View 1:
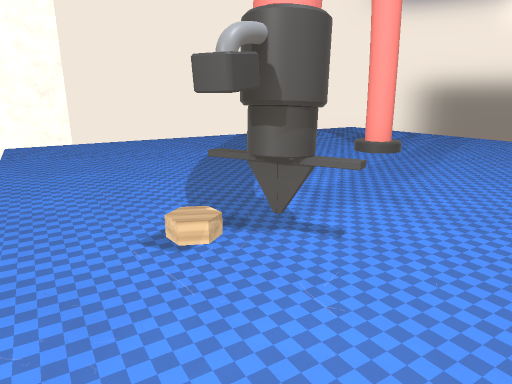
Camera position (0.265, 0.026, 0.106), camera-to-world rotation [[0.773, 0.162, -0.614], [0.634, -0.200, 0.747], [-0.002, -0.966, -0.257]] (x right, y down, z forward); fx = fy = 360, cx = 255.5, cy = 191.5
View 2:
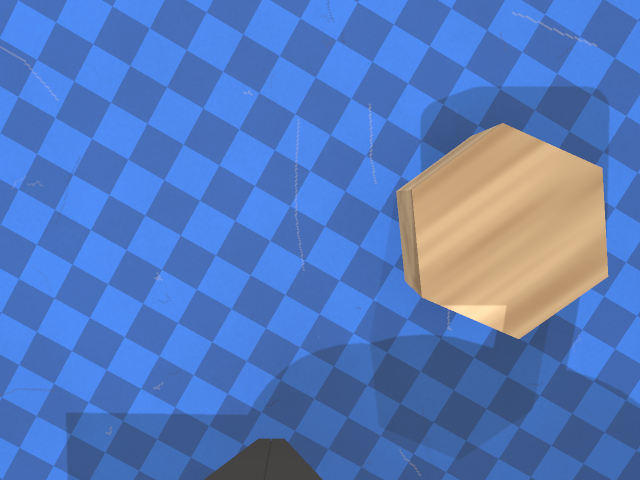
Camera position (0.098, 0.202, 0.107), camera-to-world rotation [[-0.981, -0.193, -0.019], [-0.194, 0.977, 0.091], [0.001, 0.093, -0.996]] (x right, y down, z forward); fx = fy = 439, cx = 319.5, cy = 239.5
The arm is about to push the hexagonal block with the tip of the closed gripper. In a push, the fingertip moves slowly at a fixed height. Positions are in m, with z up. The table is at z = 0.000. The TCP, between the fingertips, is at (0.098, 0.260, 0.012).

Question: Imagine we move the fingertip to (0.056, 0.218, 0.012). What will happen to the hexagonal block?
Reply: It slides, and turns counterclockwise by about 20° (seen from above).

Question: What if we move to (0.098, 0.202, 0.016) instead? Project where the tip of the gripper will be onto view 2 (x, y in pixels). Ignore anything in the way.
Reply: (321, 198)

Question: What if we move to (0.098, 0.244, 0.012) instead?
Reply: (285, 384)
